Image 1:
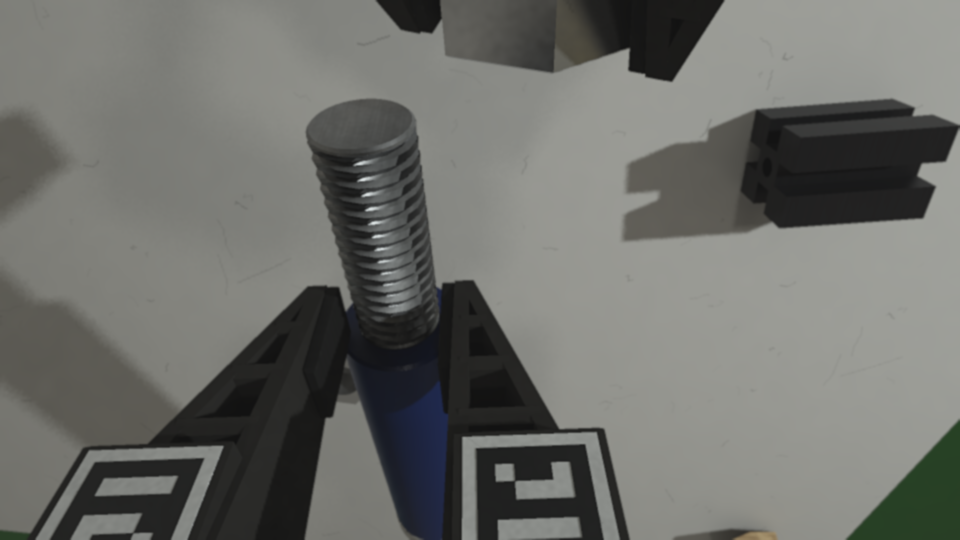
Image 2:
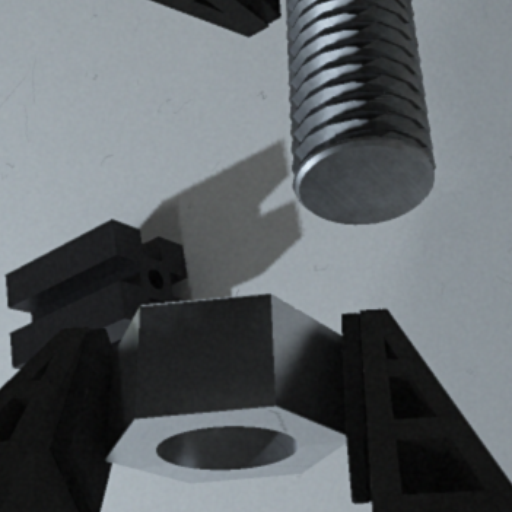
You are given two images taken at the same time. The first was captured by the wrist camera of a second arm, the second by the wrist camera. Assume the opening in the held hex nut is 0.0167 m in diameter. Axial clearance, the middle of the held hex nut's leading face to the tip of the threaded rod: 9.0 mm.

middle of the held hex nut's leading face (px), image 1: (537, 30)
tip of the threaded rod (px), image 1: (360, 122)
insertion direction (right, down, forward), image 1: [0.03, 0.73, 0.69]
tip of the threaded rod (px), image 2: (365, 188)
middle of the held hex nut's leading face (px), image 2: (226, 345)
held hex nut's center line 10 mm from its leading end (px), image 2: (227, 420)
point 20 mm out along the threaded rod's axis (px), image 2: (380, 355)
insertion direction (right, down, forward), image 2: [-0.05, -0.89, 0.46]
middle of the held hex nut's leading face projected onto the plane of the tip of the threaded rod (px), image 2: (227, 283)
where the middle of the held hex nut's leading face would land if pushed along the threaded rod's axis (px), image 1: (534, 92)

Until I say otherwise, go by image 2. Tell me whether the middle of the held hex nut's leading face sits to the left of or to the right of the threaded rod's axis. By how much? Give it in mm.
left, 16.9 mm

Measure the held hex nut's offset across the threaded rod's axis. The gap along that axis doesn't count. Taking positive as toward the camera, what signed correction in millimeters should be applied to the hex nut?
+20.0 mm

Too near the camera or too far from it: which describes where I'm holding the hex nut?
Too far from it.

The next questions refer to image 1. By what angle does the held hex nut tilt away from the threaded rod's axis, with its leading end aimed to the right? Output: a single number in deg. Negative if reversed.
1

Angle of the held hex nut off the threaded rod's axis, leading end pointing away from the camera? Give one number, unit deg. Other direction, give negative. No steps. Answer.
0

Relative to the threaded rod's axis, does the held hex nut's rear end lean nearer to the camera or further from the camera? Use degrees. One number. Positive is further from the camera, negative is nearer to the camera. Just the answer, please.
0
